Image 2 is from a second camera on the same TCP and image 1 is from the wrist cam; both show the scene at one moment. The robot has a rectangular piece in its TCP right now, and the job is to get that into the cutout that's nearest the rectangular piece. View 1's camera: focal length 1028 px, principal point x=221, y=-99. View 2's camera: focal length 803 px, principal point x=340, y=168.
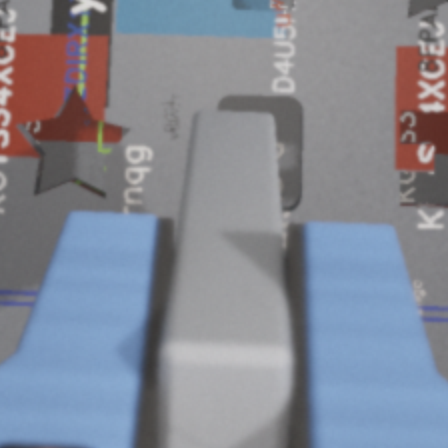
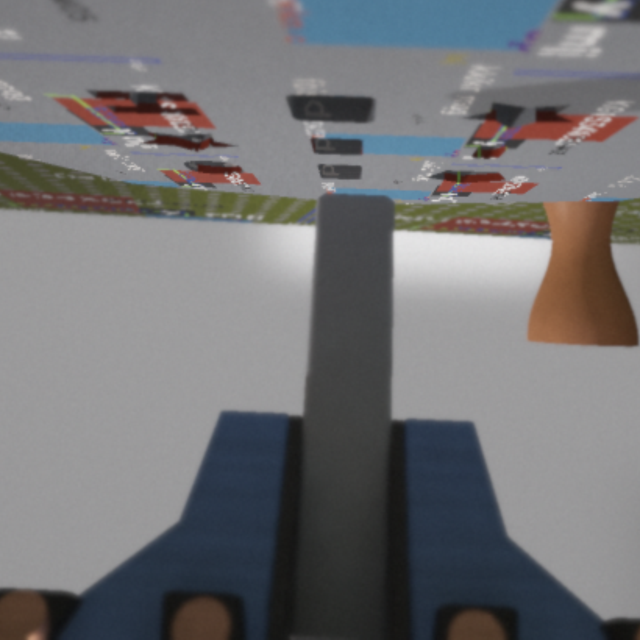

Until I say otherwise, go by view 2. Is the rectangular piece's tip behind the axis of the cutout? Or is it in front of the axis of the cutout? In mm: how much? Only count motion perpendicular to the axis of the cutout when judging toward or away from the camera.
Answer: 0 mm
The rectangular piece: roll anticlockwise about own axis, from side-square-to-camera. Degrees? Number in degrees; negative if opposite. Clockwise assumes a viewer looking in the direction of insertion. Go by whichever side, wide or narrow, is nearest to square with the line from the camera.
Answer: 0.0
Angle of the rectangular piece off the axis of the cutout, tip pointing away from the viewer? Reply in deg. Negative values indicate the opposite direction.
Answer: 17.1
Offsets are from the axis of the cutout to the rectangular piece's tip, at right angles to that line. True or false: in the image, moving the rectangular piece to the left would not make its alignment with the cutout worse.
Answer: True
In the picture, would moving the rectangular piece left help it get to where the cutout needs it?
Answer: Yes
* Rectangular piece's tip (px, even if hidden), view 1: x=231, y=161
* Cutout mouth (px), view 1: x=259, y=152
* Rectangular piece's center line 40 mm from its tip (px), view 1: x=224, y=373
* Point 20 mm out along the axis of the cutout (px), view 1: x=262, y=172
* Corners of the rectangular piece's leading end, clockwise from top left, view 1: x=200, y=114, x=266, y=117, x=262, y=206, x=197, y=203
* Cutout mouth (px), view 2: x=332, y=109
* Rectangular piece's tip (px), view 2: x=355, y=212
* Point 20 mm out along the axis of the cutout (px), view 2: x=325, y=265
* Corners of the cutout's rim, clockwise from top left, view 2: x=284, y=93, x=377, y=96, x=374, y=123, x=293, y=120
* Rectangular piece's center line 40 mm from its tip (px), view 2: x=341, y=565
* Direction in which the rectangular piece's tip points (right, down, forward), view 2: [0.05, -0.89, 0.45]
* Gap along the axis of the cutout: 13 mm
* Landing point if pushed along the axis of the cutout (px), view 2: x=359, y=111
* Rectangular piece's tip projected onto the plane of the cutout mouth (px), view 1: x=232, y=149
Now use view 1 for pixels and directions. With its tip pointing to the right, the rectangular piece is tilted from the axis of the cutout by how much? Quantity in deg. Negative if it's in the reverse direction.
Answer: 0.5
